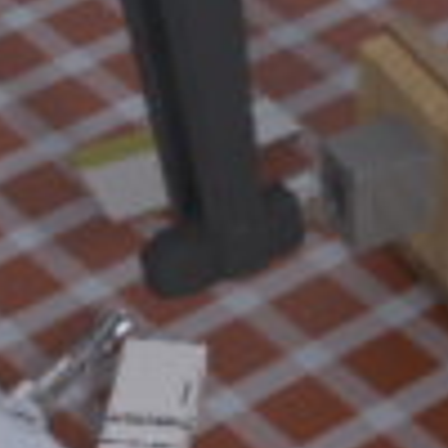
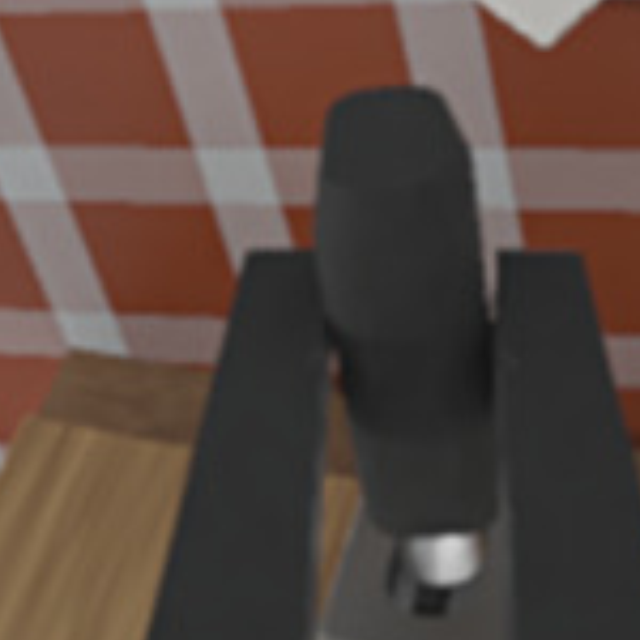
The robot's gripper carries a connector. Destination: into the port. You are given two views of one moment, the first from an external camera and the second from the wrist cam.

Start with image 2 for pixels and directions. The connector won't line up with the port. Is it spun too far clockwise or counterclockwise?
It's spun 13.1° too far counterclockwise.
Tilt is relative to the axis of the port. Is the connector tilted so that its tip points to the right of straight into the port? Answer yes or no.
yes
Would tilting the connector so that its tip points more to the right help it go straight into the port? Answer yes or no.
no
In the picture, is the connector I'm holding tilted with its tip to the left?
No
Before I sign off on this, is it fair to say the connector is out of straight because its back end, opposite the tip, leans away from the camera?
Yes
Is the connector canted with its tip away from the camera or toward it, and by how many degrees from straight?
Tip toward the camera, 1.6°
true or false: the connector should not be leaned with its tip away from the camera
false
